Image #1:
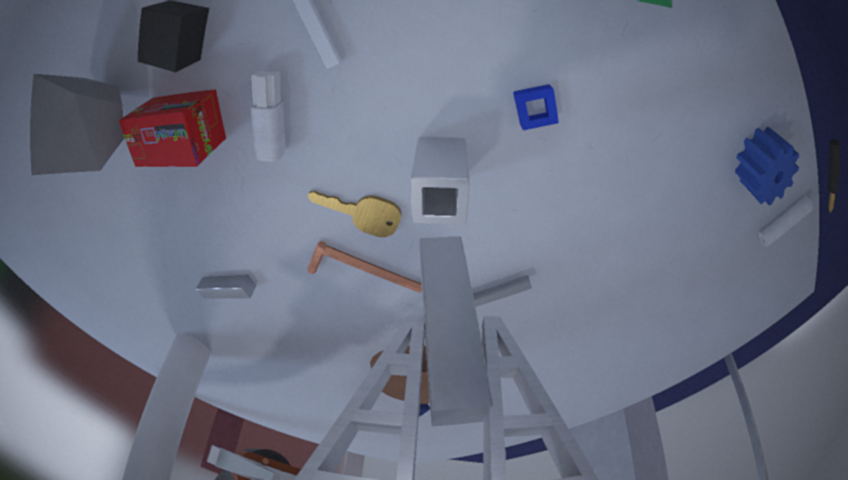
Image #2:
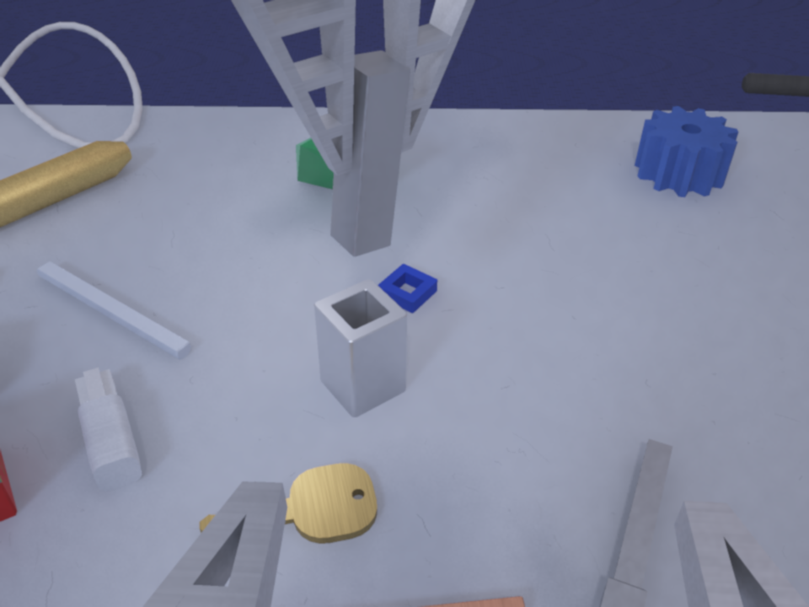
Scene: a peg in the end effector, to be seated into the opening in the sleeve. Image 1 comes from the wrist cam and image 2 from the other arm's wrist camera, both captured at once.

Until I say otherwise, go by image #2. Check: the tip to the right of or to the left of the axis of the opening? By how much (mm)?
Right, 1 mm

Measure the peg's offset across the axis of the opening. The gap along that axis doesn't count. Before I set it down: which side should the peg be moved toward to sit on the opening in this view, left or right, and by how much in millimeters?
Left, 1 millimeter

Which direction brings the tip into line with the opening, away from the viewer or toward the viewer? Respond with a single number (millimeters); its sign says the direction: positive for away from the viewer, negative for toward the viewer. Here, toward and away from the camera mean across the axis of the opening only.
0

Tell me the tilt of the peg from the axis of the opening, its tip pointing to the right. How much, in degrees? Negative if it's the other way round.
-6

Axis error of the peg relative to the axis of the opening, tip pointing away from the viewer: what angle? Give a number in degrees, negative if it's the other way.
-4

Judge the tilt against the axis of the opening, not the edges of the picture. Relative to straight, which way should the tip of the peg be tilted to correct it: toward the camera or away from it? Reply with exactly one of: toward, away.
away
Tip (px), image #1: [440, 252]
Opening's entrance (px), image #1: [439, 202]
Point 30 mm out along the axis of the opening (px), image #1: [437, 256]
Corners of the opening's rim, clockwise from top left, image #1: [421, 187], [458, 188], [456, 216], [422, 215]
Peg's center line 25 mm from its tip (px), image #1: [448, 313]
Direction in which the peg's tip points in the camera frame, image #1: [-0.06, -0.68, 0.73]
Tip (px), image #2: [360, 239]
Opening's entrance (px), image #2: [360, 308]
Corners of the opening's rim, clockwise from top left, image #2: [330, 305], [366, 288], [390, 312], [353, 329]
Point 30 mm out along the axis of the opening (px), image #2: [357, 235]
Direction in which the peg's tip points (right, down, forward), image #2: [-0.10, 0.79, 0.61]
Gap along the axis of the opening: 28 mm
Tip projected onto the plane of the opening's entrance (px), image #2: [362, 307]
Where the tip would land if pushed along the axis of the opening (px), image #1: [441, 202]
